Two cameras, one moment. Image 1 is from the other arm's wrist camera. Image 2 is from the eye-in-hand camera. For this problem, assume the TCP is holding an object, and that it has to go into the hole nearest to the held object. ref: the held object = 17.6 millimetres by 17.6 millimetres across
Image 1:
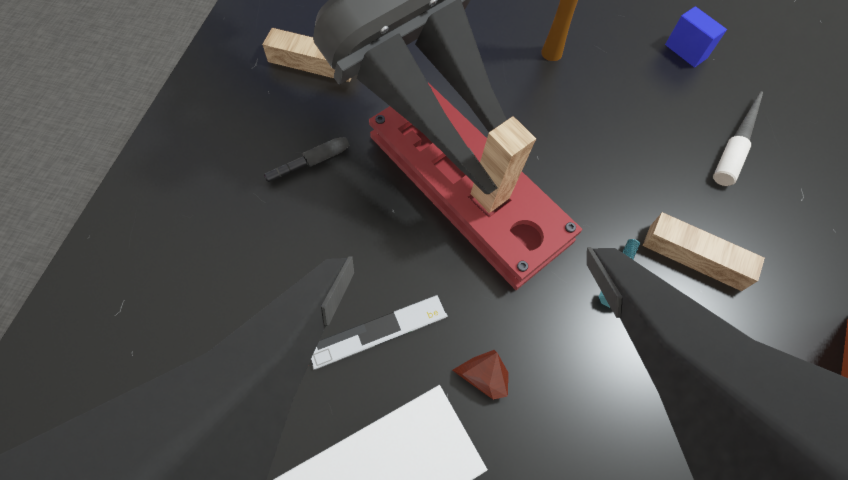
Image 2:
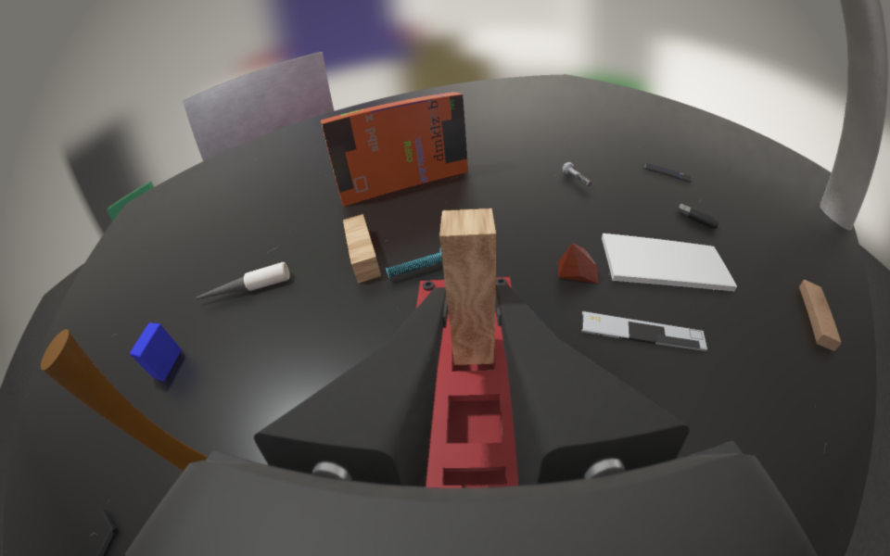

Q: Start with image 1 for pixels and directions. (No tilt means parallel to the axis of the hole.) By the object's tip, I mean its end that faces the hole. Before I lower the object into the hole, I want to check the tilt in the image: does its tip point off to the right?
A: No
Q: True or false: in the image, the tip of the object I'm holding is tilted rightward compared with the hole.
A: False
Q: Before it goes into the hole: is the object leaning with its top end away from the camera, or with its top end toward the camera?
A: toward
